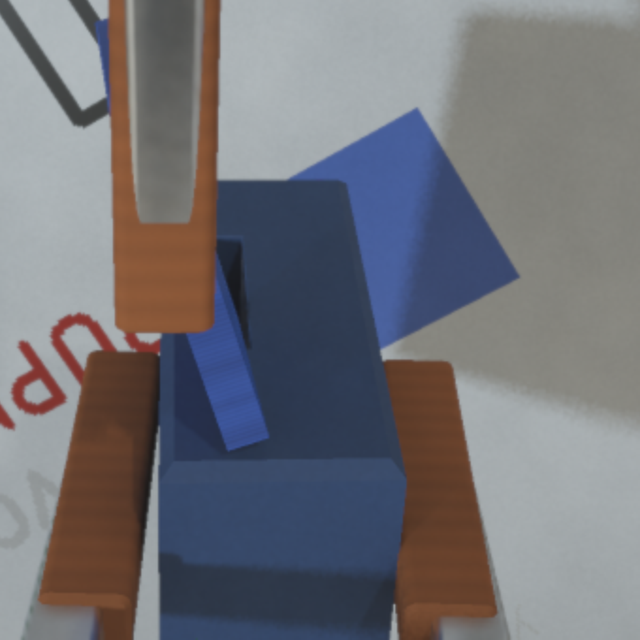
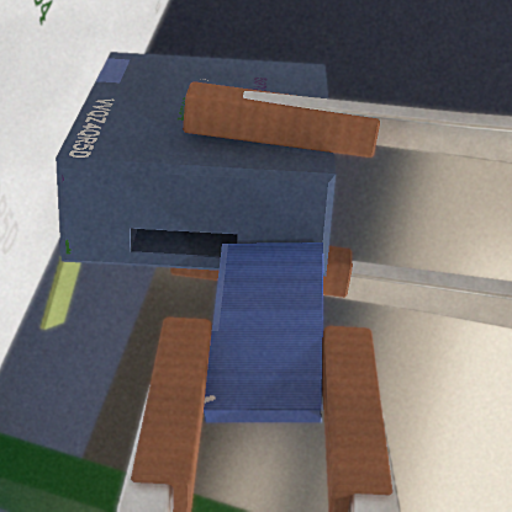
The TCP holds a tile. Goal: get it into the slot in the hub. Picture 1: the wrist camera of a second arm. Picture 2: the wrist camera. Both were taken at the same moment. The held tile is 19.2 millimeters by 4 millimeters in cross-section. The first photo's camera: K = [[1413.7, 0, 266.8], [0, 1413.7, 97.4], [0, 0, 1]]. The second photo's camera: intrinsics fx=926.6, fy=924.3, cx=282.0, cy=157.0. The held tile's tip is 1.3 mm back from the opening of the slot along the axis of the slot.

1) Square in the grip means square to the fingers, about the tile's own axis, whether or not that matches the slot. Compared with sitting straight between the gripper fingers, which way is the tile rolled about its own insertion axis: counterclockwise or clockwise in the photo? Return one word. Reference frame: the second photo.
counterclockwise

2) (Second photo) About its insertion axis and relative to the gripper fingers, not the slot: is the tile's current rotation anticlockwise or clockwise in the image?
anticlockwise

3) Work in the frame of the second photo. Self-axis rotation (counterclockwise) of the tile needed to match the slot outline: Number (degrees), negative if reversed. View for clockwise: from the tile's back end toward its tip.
-7

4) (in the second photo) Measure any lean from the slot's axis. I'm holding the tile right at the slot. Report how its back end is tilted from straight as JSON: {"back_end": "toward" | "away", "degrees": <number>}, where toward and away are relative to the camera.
{"back_end": "away", "degrees": 16}

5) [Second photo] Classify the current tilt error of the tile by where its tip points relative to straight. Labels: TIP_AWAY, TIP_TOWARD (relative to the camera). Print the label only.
TIP_TOWARD
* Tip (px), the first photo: [233, 382]
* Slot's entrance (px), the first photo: [222, 288]
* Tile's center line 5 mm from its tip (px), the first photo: [220, 342]
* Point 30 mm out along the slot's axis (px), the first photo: [227, 39]
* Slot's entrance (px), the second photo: [183, 243]
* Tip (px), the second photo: [273, 249]
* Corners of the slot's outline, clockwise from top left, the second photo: [130, 228], [237, 234], [236, 257], [130, 251]
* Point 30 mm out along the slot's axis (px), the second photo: [164, 339]
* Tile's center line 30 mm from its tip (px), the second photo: [264, 382]
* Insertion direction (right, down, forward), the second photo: [0.01, -0.44, 0.90]
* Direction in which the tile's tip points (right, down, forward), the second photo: [0.04, -0.67, 0.74]
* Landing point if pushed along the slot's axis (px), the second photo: [273, 245]
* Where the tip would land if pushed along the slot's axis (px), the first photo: [233, 392]
